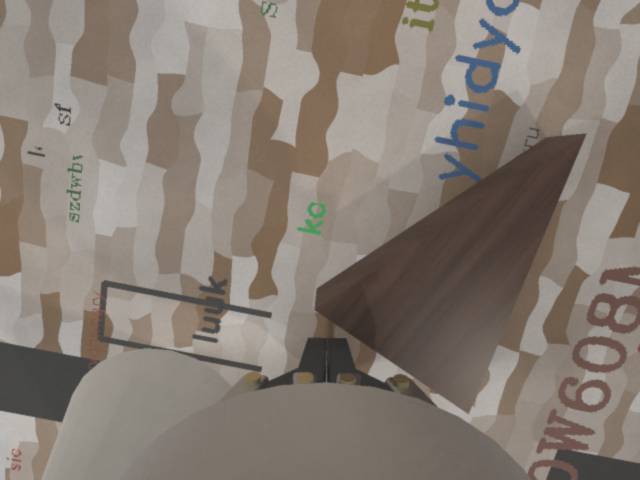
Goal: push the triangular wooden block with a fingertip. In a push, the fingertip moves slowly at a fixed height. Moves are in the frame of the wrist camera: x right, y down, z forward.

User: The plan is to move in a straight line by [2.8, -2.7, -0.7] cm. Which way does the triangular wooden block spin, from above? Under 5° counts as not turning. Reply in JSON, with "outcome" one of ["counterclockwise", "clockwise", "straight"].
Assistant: {"outcome": "clockwise"}
